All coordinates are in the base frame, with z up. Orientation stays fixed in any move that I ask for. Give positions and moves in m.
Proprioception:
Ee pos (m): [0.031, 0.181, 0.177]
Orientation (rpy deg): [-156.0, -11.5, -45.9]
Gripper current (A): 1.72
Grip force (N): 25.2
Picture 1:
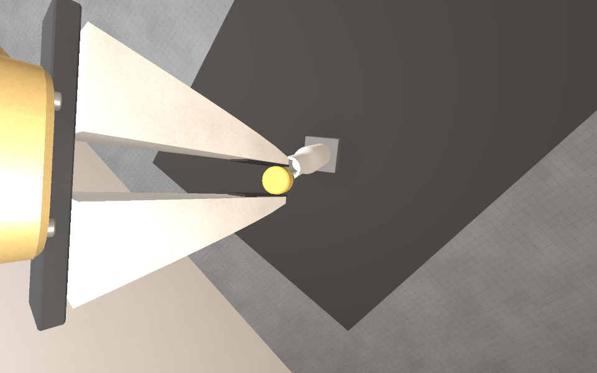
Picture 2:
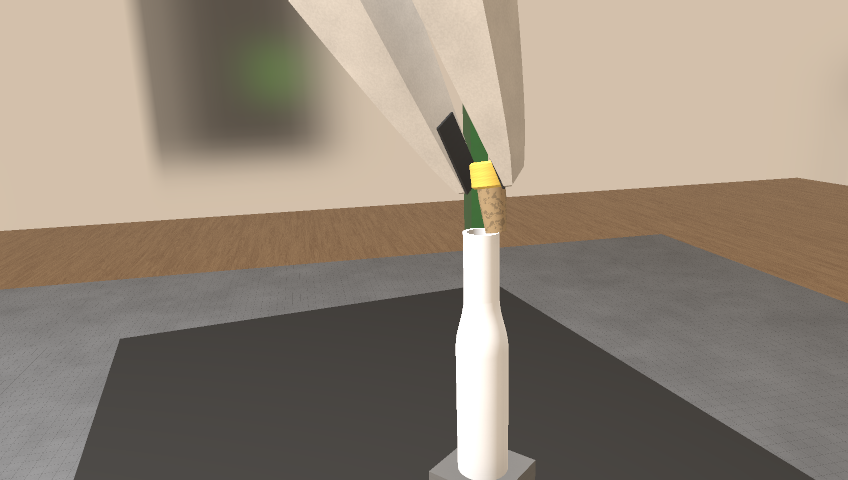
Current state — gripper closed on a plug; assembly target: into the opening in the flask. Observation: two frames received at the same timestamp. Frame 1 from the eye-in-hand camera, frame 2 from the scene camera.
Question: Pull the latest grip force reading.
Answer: 25.2 N
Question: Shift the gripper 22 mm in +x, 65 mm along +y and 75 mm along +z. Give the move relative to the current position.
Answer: [0.022, 0.065, 0.075]
